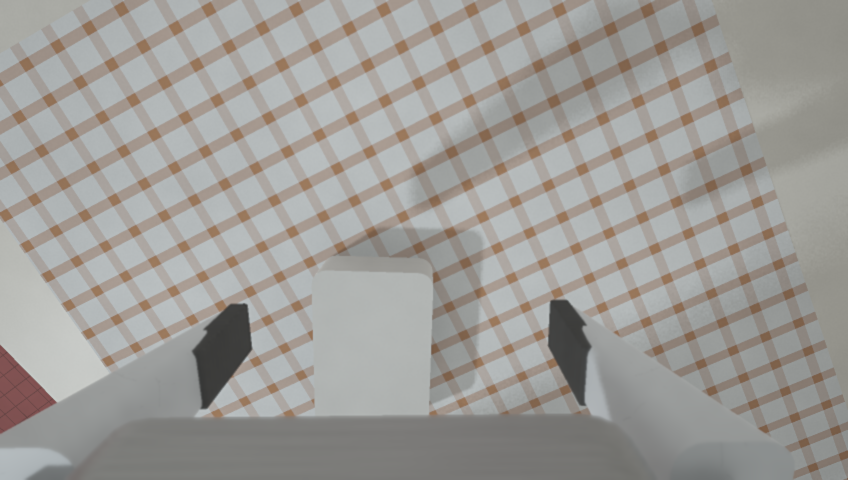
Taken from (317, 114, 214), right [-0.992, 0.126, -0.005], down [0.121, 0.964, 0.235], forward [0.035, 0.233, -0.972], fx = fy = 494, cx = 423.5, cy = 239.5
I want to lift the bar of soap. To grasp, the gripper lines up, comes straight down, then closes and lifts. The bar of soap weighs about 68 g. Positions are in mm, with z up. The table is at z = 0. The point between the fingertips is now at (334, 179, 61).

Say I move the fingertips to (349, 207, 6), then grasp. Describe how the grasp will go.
It's held firmly, and lifts cleanly.

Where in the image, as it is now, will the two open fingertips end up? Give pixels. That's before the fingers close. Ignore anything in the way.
(271, 337) and (489, 335)

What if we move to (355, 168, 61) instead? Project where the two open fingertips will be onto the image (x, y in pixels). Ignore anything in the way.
(180, 302) and (481, 298)

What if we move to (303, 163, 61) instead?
(332, 270) and (639, 267)

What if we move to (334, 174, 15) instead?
(286, 271) and (521, 268)
